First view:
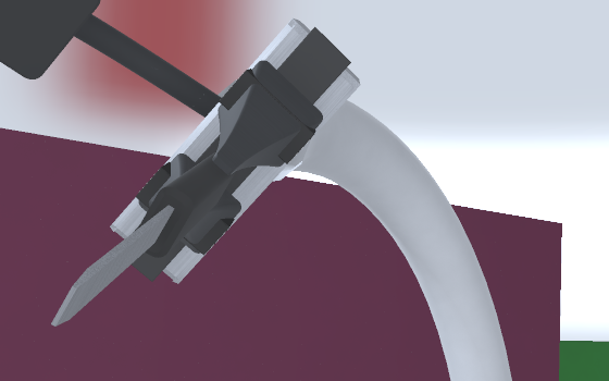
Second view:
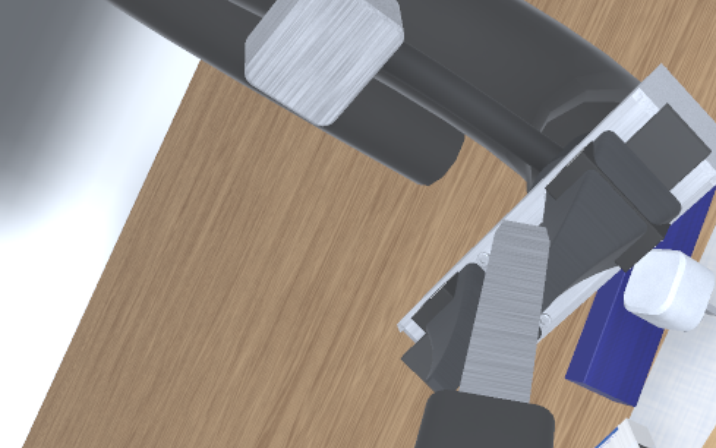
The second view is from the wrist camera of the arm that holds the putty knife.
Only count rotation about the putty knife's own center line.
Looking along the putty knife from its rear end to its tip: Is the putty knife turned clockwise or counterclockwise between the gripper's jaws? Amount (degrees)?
10° clockwise

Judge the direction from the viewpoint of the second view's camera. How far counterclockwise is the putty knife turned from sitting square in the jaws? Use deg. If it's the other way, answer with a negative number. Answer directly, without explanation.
-10

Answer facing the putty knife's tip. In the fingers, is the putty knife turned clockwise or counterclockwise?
Counterclockwise
